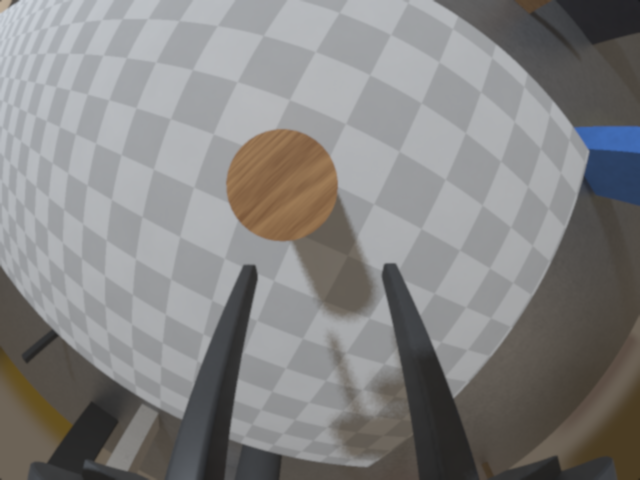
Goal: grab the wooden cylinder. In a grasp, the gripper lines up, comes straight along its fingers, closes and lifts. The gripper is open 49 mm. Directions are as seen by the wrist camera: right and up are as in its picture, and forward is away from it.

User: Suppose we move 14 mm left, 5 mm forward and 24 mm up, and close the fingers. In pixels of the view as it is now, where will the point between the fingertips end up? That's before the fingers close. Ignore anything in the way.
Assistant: (285, 209)

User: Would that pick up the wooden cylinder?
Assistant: Yes.
